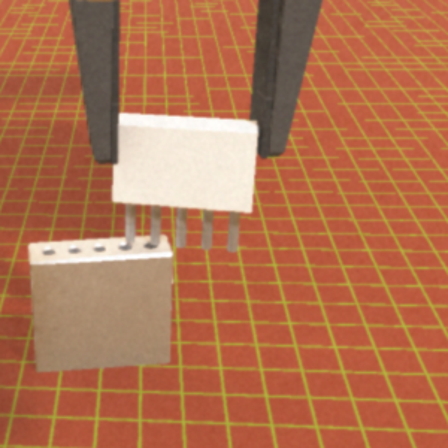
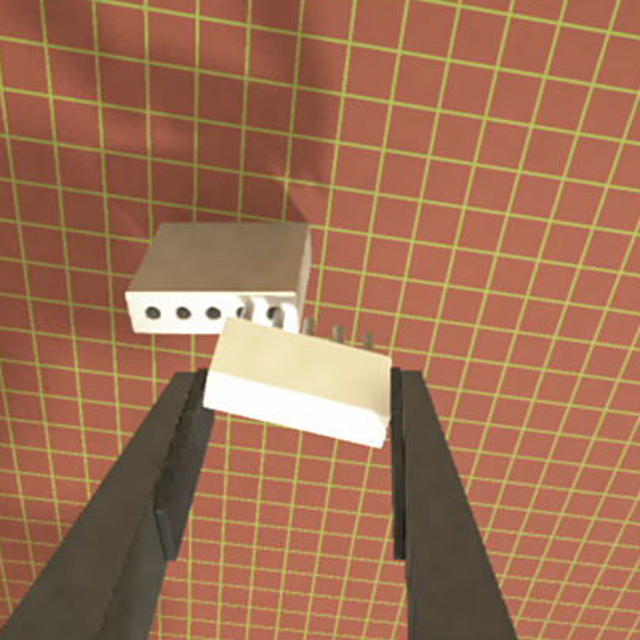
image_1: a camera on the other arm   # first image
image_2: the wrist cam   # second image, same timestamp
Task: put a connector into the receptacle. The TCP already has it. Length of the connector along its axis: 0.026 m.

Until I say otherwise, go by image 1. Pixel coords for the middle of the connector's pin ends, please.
(180,245)
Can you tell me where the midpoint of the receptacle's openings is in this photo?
(99,248)
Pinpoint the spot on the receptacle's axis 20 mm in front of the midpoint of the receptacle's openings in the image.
(98,156)
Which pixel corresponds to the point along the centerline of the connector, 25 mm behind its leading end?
(185,126)
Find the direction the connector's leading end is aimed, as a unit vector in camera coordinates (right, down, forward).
[0.01, 0.92, 0.39]
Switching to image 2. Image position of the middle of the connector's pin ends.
(309,322)
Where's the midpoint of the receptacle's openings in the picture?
(213,314)
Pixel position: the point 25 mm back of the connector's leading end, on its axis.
(298,407)
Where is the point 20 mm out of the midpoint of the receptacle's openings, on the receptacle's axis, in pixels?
(189,385)
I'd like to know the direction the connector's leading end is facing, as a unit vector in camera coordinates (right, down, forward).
[0.00, -0.59, 0.81]
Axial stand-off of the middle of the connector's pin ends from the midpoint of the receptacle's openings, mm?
0 mm
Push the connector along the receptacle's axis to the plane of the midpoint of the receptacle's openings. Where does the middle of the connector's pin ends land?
(309,321)
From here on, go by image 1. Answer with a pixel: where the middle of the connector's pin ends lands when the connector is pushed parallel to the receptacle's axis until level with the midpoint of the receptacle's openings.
(180,246)
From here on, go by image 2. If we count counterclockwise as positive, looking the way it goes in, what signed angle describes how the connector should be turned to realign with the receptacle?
17°
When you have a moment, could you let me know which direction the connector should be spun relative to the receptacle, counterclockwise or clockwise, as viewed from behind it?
Counterclockwise
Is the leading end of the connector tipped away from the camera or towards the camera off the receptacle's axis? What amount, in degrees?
Away, 3°
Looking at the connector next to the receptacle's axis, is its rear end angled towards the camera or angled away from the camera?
Towards
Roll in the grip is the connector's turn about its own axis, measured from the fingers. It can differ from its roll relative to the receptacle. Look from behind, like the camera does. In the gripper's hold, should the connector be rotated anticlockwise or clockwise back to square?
It should be rotated anticlockwise by 17 degrees.
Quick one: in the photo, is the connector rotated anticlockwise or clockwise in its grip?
It's rotated clockwise in its grip.
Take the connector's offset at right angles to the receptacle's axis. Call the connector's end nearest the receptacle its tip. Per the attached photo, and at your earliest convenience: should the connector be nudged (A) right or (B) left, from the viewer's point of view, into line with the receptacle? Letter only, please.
B
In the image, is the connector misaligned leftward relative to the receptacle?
No
